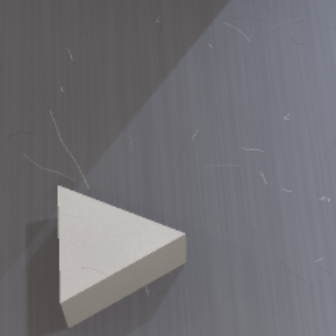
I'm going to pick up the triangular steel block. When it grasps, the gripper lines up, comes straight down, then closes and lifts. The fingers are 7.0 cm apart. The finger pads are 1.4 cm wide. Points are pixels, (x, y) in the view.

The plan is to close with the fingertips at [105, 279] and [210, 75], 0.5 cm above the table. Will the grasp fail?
Yes
